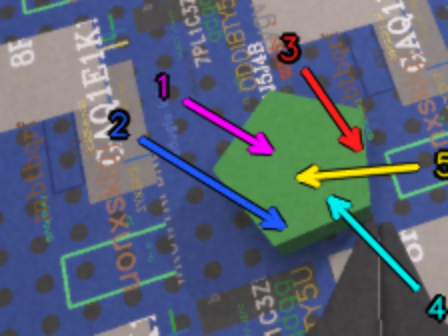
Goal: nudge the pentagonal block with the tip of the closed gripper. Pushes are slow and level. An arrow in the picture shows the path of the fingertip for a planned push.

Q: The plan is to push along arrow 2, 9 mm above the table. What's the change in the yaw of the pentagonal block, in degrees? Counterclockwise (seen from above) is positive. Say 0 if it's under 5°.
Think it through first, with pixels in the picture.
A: The push goes from (142, 140) to (281, 225).
In the picture, it goes mostly right.
The center of mass is at (301, 170).
The push's line passes below the center of mass.
Pushing right, below the center of mass, turns it counterclockwise.
Answer: 36
